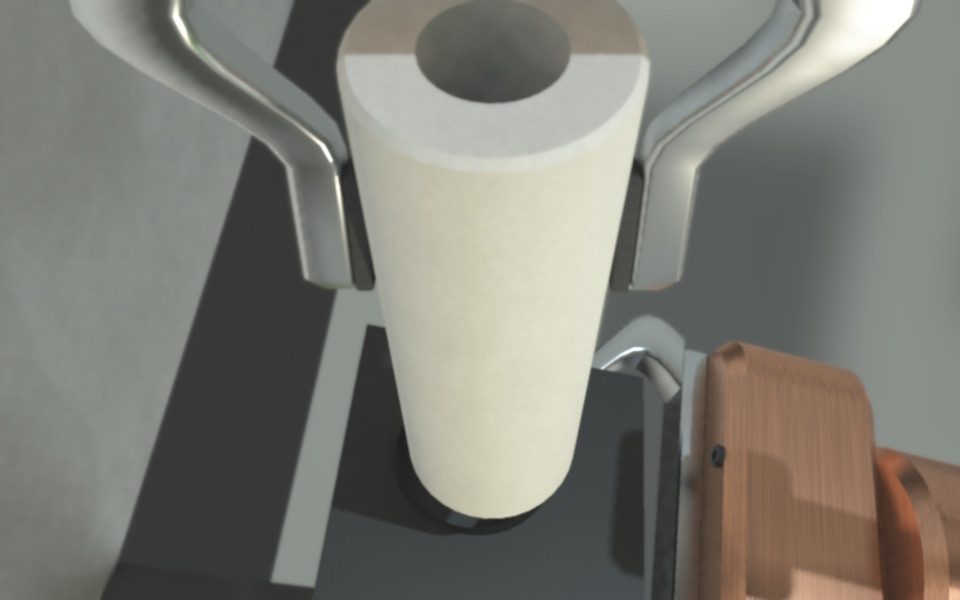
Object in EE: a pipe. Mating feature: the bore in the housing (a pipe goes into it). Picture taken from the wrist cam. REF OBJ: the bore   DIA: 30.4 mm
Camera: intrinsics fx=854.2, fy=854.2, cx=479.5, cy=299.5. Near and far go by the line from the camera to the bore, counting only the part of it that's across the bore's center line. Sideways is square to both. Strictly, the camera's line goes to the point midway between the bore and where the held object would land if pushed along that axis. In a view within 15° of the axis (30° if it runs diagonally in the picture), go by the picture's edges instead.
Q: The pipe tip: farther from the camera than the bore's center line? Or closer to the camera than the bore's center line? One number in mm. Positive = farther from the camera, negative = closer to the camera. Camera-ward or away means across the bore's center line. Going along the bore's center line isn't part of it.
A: -3.3
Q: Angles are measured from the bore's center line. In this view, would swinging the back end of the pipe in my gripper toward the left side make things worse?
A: Yes
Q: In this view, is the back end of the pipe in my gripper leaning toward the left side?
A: Yes
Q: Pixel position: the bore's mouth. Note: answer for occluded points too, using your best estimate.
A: [473, 450]
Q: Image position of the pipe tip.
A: [491, 438]
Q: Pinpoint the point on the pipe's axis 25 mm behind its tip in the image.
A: [491, 372]
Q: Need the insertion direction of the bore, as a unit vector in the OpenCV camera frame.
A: [-0.21, 0.50, 0.84]
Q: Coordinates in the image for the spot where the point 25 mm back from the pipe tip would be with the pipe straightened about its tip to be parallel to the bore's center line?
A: [526, 379]
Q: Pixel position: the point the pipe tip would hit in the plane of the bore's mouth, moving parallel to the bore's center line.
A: [473, 467]
